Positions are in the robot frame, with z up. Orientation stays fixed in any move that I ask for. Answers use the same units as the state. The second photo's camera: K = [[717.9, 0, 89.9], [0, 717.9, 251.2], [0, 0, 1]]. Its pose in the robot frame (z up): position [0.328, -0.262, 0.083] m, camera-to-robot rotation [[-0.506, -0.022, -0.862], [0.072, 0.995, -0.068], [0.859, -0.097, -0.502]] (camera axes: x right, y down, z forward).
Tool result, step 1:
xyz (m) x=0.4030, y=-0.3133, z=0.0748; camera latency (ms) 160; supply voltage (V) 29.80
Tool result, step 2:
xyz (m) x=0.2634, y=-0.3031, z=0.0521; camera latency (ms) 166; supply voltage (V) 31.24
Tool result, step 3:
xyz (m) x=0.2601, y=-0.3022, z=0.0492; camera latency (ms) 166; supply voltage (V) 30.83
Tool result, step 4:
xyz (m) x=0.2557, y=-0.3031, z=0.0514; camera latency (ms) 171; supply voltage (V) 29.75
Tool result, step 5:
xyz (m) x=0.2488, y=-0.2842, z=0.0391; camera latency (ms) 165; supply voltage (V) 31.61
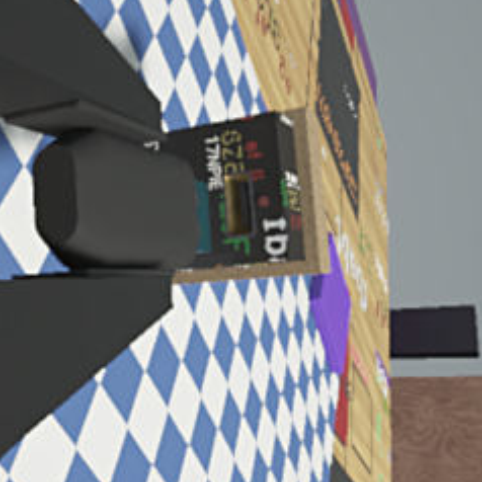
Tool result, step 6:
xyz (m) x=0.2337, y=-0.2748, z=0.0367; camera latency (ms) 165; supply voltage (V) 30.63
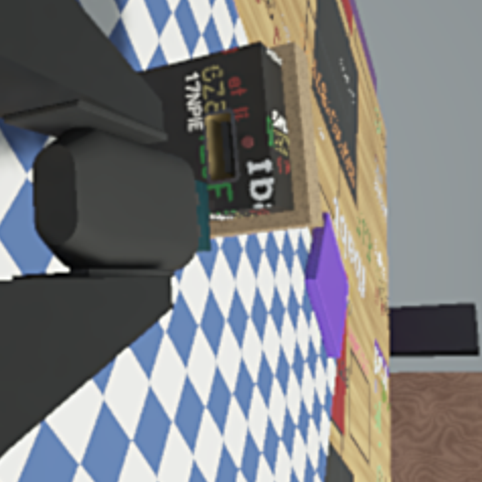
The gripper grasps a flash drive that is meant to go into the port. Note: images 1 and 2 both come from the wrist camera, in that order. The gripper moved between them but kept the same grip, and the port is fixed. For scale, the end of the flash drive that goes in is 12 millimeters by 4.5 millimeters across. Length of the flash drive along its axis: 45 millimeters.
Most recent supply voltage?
30.63 V

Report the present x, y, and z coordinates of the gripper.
x=0.2337, y=-0.2748, z=0.0367
